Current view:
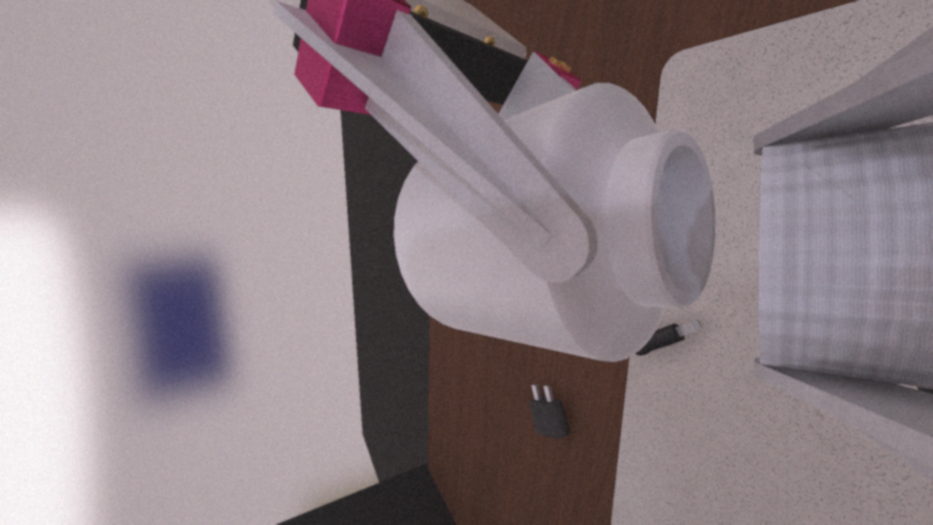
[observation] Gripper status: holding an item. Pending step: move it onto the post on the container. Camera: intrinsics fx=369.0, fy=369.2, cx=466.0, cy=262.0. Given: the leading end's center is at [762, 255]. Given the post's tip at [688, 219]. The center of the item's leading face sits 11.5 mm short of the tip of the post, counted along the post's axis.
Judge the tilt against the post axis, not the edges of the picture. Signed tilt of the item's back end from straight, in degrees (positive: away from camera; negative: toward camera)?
+10°
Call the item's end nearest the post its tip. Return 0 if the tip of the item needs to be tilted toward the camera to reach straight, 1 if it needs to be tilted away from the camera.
1
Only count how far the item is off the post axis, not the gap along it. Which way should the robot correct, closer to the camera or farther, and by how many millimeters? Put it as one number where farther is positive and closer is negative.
-13 mm
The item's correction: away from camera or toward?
Toward the camera.
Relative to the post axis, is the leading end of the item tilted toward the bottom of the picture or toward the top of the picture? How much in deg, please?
1° up
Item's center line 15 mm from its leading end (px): [853, 255]
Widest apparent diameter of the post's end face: 174 px
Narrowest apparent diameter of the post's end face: 64 px
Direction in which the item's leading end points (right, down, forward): [-0.77, -0.01, 0.64]
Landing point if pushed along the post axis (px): [706, 256]
